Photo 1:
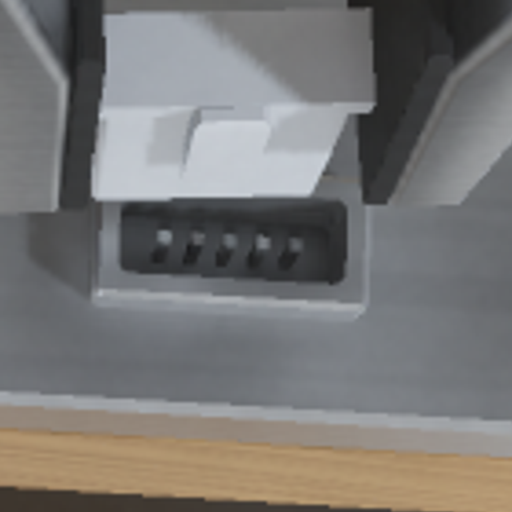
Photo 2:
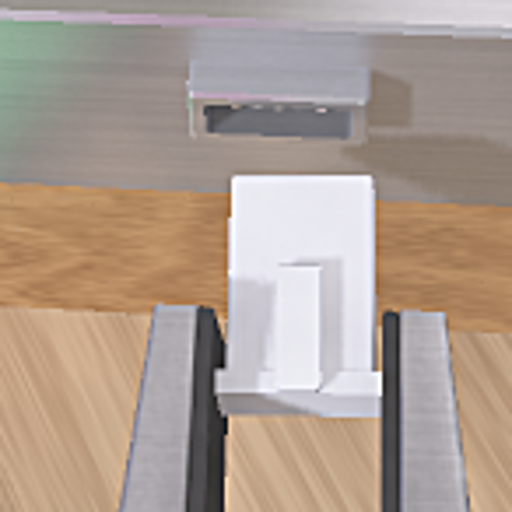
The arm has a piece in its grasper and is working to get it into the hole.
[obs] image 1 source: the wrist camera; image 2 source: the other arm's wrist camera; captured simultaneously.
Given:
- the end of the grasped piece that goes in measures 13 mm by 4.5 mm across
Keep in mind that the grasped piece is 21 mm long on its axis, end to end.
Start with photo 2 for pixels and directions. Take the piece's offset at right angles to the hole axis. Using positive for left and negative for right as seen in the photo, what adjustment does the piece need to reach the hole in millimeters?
+2.5 mm
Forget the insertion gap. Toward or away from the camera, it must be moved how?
Toward the camera
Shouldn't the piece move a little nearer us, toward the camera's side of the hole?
Yes
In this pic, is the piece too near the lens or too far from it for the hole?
Too far
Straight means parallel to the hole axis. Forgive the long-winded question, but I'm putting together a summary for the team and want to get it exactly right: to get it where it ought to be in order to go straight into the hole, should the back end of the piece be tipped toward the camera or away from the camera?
Toward
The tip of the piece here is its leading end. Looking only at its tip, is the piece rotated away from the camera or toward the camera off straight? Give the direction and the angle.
Toward the camera, 2°
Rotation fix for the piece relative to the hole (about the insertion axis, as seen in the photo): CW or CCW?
CW
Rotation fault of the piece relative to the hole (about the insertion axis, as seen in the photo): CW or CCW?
CCW
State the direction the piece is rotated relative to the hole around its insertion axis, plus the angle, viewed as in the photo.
counterclockwise, 5°
